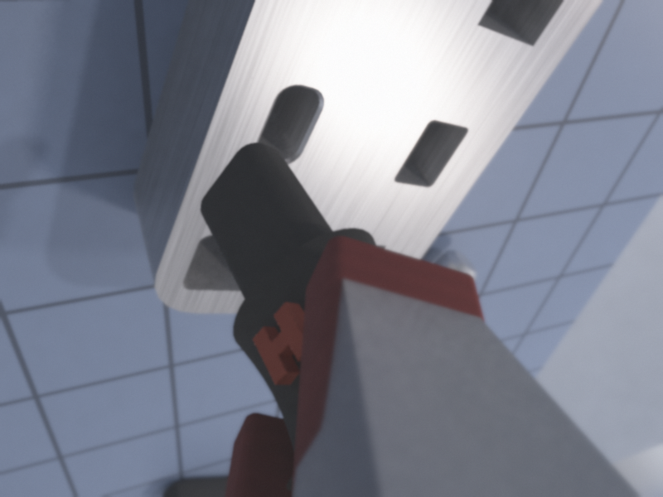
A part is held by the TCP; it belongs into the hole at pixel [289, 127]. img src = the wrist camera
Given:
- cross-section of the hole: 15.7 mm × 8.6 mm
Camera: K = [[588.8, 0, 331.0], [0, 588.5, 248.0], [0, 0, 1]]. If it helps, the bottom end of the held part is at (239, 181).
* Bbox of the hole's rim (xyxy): [258, 87, 321, 162]
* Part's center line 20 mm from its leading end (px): (295, 277)
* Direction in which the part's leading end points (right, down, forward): [-0.46, -0.70, 0.55]
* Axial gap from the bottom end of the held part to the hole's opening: 17 mm
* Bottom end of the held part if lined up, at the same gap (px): (322, 185)
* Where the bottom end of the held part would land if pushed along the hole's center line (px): (213, 119)
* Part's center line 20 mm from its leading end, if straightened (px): (279, 276)

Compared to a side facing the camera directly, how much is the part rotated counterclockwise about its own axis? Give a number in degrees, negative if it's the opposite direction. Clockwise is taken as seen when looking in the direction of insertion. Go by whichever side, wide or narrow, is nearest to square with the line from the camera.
31.3

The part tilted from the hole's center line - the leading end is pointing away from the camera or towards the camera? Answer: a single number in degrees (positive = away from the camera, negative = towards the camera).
-5.2

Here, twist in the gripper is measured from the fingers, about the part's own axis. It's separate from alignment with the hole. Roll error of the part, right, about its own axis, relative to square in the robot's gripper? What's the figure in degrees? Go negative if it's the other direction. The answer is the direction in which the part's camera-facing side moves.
20.7

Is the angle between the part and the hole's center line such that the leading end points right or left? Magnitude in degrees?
Left, 5.1°

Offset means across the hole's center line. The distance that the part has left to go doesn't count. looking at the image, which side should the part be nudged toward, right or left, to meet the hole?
right

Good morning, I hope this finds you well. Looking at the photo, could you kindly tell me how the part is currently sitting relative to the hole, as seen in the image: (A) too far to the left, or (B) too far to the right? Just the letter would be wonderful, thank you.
A

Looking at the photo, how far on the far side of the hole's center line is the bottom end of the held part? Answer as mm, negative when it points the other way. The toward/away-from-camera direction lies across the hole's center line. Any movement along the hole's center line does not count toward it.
-9

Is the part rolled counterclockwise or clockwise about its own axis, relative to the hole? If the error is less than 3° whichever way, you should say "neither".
Clockwise

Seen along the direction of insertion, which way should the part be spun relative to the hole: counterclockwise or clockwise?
It should be spun counterclockwise.
